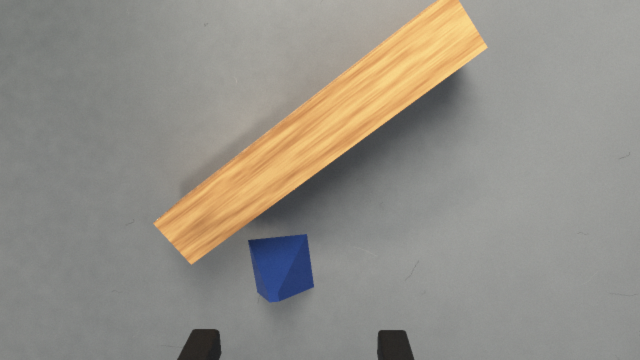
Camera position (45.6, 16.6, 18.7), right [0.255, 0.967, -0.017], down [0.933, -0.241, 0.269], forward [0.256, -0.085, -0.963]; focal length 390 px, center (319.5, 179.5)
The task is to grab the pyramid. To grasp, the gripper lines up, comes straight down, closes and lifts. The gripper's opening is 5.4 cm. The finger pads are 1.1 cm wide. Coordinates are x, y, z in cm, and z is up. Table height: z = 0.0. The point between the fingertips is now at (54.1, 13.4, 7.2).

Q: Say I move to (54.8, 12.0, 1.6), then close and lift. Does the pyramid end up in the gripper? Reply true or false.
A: true
